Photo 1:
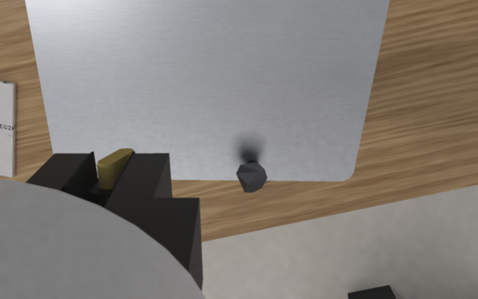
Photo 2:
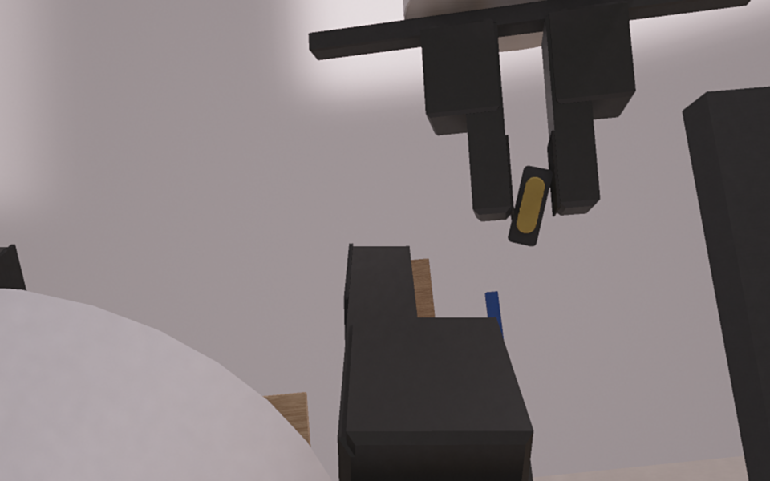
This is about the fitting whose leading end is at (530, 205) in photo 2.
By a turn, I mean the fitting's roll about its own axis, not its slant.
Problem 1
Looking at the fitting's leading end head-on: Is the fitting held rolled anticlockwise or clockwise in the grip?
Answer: Clockwise
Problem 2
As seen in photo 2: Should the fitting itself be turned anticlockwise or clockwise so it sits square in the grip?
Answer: Anticlockwise
